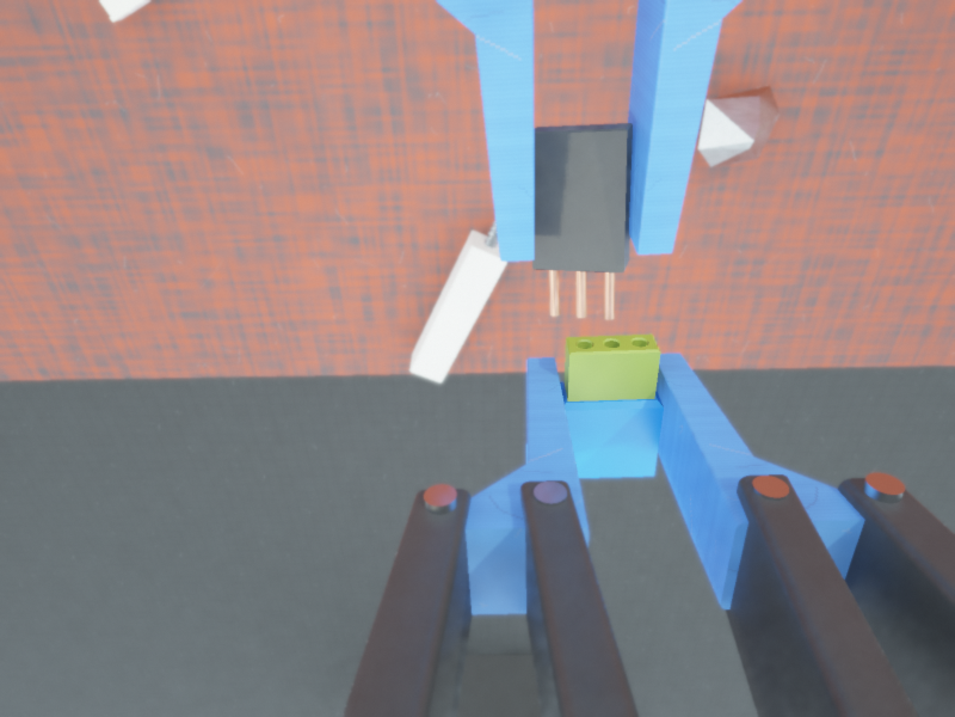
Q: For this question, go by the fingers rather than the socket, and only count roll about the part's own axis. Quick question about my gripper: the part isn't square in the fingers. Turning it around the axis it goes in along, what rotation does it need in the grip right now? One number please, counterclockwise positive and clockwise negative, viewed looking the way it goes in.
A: 20°
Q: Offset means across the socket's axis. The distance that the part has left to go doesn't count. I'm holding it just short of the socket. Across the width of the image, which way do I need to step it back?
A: To the right.
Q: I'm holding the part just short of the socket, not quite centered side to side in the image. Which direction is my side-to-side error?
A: Leftward.
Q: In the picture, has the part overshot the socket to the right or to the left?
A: It has overshot to the left.
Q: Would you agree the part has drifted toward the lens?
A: No
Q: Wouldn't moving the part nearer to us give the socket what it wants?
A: Yes
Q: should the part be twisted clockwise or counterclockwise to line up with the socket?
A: counterclockwise
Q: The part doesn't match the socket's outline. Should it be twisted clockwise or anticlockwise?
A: anticlockwise
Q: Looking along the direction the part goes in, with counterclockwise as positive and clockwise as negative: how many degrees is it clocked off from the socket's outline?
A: -20°
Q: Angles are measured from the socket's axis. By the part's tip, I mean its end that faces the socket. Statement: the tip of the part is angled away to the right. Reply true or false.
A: true
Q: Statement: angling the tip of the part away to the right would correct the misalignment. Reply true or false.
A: false
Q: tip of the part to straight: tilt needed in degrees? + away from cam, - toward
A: +4°
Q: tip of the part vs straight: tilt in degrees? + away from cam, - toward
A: -4°
